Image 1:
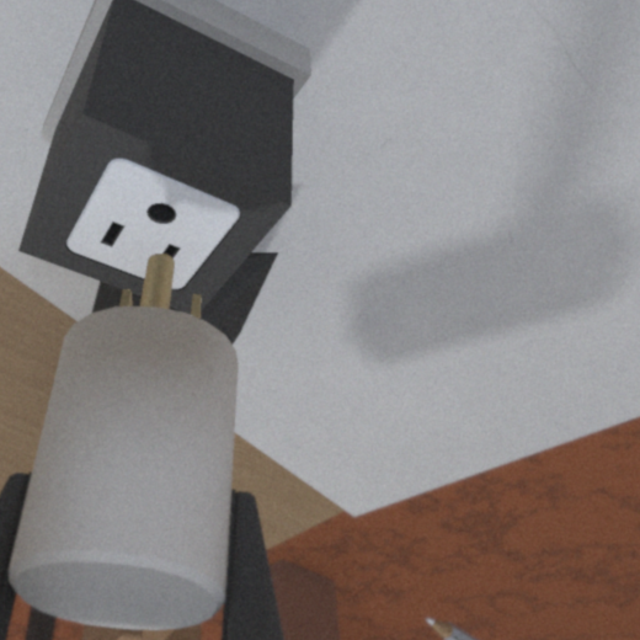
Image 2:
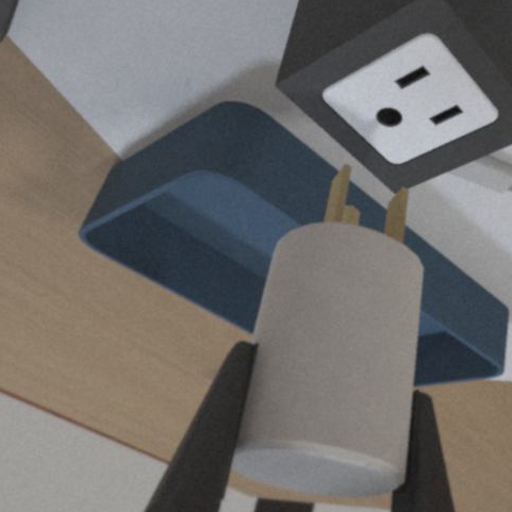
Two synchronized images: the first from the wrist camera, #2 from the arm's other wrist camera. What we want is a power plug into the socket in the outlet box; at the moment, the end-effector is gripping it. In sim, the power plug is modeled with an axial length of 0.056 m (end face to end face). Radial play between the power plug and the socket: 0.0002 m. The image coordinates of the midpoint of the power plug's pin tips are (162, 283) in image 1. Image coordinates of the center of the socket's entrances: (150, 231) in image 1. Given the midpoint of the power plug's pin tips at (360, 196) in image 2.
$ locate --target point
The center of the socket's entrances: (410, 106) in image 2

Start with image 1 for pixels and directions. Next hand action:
Swing the power plug's back end 2.1 degrees further from the camera, pivoting on its tip. Twist it 25.2 degrees clockwise, as seen from its back end. Move the power plug 3.8 mm to the left and 10.1 mm further from the camera. Then push it straight in.
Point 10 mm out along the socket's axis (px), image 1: (143, 267)
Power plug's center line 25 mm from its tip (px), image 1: (144, 401)
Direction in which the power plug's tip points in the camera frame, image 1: [0.07, -0.78, 0.63]
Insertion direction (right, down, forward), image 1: [0.08, -0.80, 0.60]
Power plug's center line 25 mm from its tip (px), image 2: (342, 302)
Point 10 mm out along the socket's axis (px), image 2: (407, 139)
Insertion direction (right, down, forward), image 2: [0.08, -0.80, 0.60]
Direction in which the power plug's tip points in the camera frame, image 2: [0.10, -0.81, 0.57]
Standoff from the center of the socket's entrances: 21.3 mm
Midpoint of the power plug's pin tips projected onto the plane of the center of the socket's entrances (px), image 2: (370, 124)
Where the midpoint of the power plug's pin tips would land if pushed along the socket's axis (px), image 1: (174, 199)
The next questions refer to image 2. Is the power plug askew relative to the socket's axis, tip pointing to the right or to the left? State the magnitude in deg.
Right, 1.1 degrees
